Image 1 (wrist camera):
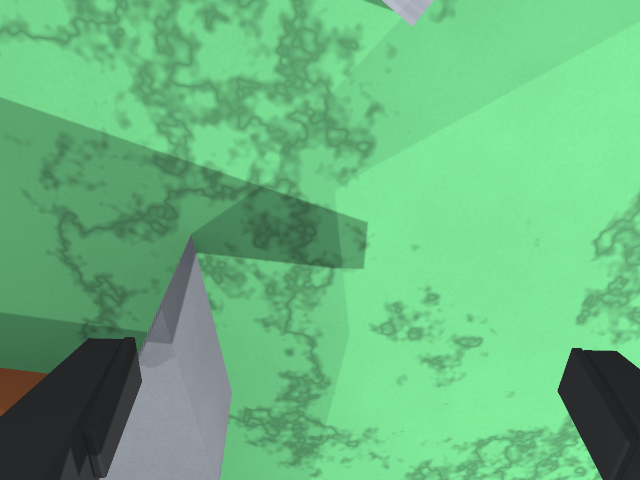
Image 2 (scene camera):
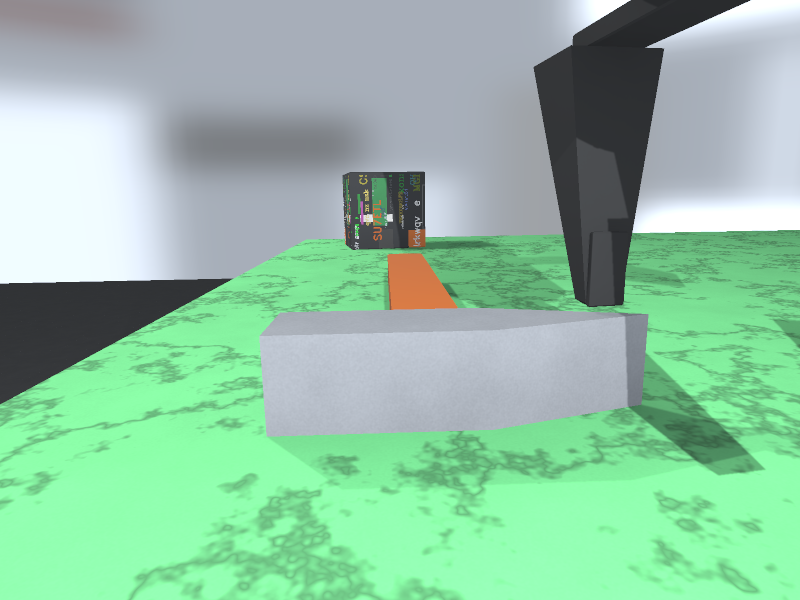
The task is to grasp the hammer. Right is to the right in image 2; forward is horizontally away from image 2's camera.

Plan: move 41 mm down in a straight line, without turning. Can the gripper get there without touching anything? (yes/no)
no
